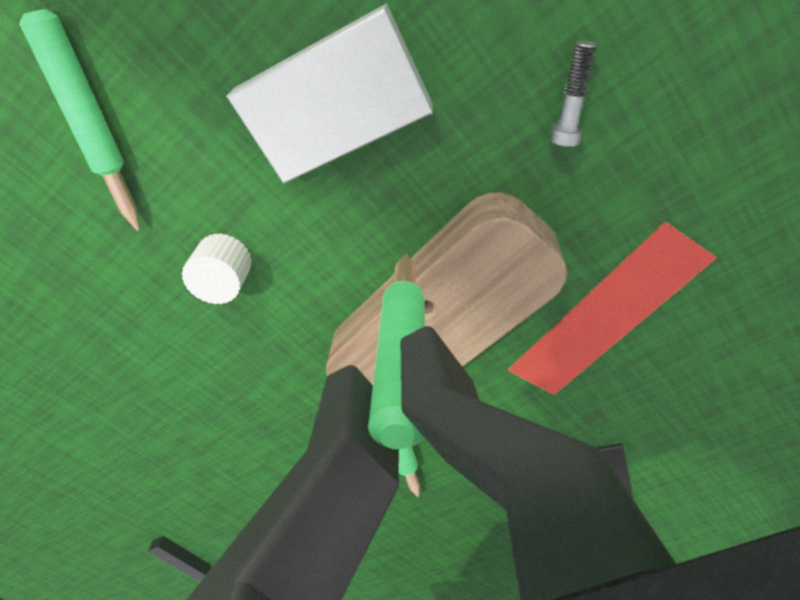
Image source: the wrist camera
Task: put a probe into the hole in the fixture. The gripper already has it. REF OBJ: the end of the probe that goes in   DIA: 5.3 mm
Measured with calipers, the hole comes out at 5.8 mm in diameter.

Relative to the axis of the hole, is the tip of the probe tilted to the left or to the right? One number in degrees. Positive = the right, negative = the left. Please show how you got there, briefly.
Tip at (405,255)
50 mm back along its center line: (400,371)
If it were straight, that would be at (392,390)
The difference has a component of 6.8 px to the right
At about 5.17 px/mm, that's 6.8 / 5.17 = 1.3 mm
Its back end leans asin(1.3 / 50) = 1° that way, so its tip points to the left
Answer: -1
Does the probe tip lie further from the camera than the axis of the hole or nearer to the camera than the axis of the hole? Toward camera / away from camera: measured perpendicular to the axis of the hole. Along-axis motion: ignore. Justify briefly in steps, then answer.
Tip at (405,255), hole at (425,309)
Gap along the axis ≈ 20.9 mm
Pushed straight in, it lands at (409,217)
Its miss has a component of 89.9 px nearer to the camera
Scale that way ≈ 2.66 px/mm
Offset = 89.9 / 2.66 = 33.8 mm
Answer: Nearer
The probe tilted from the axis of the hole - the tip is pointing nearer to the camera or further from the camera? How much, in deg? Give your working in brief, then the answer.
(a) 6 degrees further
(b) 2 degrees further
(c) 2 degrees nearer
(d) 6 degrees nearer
If it were straight, the probe would be seen about 32° from end-on
It's seen about 26° from end-on
Its back end leans 32 - 26 = 6° nearer to the camera, so its tip points further from the camera
Answer: a
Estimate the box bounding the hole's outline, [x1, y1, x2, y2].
[416, 302, 433, 316]
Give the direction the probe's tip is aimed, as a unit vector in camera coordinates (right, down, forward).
[0.03, -0.51, 0.86]
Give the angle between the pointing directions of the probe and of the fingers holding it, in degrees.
3 degrees
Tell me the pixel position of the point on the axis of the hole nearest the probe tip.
(423,351)
